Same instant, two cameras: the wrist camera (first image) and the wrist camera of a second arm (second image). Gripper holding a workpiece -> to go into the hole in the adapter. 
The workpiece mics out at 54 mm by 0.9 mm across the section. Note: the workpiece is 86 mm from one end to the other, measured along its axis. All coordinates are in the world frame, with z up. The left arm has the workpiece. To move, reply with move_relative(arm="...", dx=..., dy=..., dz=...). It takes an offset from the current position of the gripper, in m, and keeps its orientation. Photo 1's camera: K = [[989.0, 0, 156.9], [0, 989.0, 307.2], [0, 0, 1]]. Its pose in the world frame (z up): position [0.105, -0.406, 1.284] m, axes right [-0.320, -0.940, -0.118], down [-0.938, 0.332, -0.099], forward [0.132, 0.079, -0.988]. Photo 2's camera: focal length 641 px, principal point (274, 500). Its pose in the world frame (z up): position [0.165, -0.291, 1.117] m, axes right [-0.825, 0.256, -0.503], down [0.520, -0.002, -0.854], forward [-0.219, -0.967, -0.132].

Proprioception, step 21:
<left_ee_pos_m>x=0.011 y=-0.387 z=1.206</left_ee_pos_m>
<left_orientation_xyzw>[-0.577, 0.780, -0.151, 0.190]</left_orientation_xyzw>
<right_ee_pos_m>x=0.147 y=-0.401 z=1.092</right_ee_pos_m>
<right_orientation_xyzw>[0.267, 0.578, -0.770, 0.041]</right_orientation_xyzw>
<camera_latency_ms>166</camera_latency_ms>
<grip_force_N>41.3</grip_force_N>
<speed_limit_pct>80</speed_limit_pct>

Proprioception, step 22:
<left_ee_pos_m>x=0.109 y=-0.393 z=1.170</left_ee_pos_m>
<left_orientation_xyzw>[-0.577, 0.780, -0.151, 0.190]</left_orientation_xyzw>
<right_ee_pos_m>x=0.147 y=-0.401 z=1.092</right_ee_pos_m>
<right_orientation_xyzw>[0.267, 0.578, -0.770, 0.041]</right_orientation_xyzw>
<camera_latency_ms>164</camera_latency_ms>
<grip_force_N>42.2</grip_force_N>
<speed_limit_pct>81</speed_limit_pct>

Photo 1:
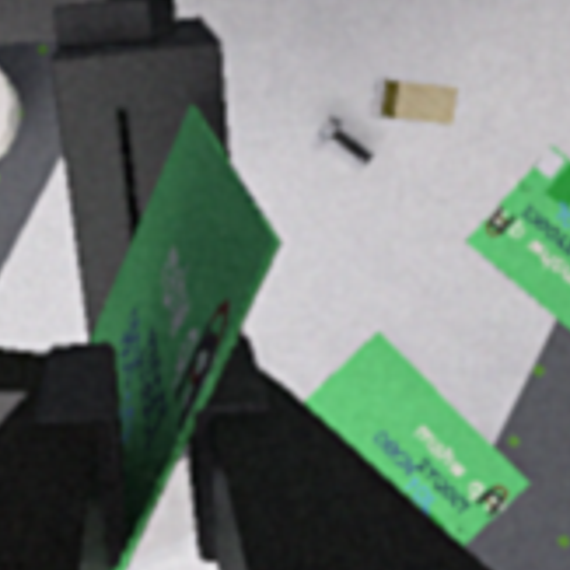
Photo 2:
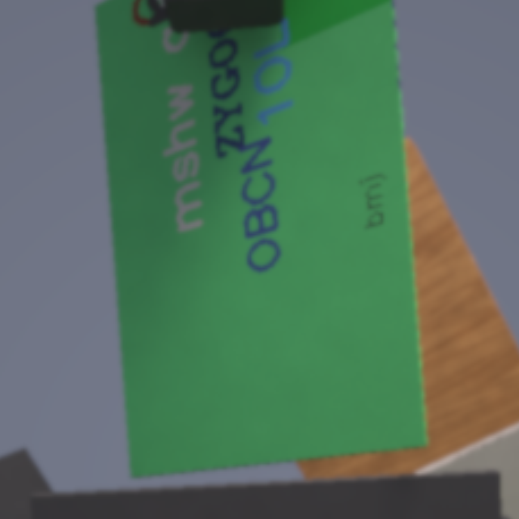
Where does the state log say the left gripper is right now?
x=0.109 y=-0.393 z=1.170
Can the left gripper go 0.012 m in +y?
move_relative(arm="left", dx=0.000, dy=0.012, dz=0.000)
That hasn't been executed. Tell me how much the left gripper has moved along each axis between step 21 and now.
x=0.098 y=-0.006 z=-0.036
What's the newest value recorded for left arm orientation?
[-0.577, 0.780, -0.151, 0.190]
